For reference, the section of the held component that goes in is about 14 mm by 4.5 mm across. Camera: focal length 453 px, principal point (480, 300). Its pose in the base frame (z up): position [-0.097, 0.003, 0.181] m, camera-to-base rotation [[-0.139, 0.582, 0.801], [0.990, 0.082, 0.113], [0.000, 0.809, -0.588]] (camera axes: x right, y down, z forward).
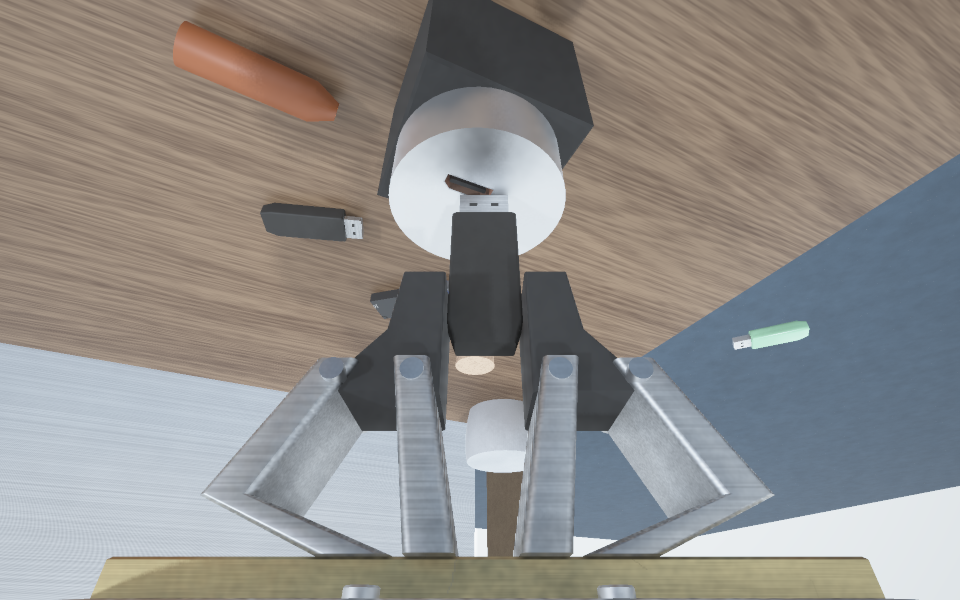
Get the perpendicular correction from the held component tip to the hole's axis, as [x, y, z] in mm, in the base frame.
[-3.1, -5.2, 0.0]
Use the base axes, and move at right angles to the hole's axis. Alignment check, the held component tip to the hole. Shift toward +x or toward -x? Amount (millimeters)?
3.1 mm -x
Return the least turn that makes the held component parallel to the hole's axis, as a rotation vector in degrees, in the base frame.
[0, 0, 0]
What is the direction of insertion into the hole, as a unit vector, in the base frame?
[0.00, 0.00, -1.00]
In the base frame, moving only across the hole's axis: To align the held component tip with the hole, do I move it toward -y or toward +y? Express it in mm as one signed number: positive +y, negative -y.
-5.2
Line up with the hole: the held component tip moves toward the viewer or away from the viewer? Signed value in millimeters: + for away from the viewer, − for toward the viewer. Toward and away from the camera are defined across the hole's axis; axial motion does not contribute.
-3.7
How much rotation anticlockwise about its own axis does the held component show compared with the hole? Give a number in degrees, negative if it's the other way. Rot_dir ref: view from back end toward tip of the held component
24
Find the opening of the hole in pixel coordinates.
(467, 187)
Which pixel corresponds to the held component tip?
(483, 200)
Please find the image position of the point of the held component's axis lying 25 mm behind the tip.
(484, 264)
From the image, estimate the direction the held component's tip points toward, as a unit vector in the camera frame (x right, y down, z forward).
[0.00, -0.81, 0.59]
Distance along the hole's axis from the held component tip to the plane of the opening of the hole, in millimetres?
1.1 mm
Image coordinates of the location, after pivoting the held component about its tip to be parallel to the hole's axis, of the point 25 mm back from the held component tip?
(484, 264)
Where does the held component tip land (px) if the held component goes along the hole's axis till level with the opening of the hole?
(483, 197)
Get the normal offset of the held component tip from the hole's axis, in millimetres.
6.1
